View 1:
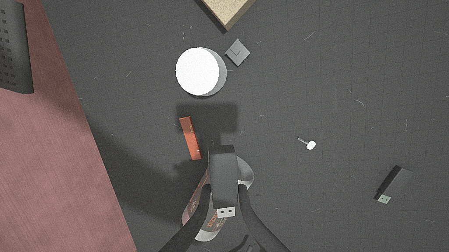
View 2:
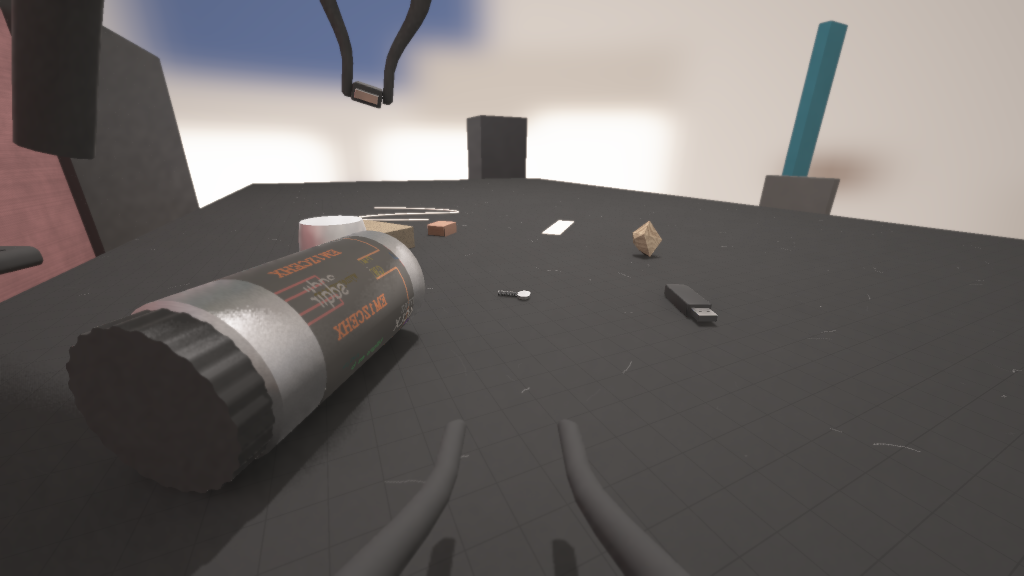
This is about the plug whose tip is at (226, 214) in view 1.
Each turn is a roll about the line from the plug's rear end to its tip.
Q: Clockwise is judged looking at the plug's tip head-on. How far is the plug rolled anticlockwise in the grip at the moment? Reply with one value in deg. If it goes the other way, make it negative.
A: -6
